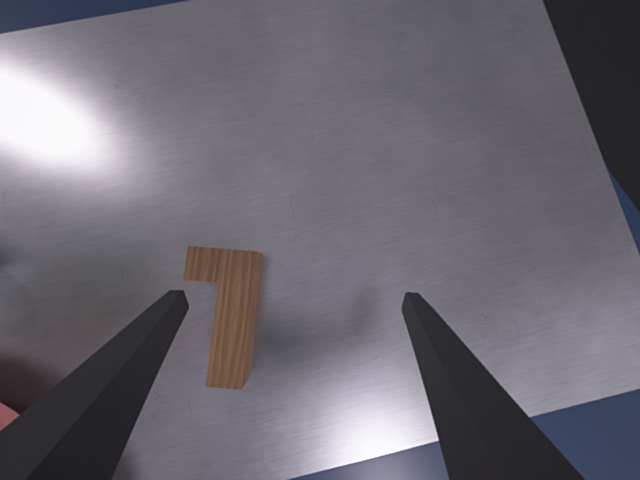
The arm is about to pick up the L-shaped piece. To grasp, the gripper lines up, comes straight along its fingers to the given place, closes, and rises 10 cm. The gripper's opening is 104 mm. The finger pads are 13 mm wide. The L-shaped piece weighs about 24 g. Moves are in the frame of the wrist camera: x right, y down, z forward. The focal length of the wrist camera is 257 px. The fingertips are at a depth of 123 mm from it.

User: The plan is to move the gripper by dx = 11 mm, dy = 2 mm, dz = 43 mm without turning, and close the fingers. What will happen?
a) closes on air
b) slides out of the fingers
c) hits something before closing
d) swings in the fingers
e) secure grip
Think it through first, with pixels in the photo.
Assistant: Open fingertips: (238, 286) and (399, 287)
Their height above the table: 8 mm
Way in: a finger hits the L-shaped piece at (225, 313).
Answer: c
